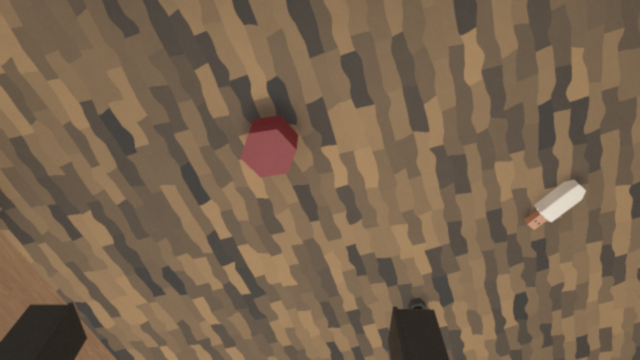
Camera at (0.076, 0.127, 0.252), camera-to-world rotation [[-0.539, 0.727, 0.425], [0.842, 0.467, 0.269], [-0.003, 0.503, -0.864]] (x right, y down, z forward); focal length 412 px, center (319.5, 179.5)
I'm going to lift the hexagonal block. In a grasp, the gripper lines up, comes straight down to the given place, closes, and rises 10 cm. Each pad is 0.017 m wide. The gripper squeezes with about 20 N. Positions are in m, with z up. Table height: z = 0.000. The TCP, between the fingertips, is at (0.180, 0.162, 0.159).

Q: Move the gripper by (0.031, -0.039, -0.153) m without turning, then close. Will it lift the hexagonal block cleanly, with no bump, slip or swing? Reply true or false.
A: false

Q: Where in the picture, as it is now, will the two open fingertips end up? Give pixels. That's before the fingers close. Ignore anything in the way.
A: (125, 137) and (278, 139)

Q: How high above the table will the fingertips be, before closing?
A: 0.006 m

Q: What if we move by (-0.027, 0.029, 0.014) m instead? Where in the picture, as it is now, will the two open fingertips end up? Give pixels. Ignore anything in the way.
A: (185, 343) and (534, 347)

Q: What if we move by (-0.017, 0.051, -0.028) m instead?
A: (257, 285) and (507, 288)
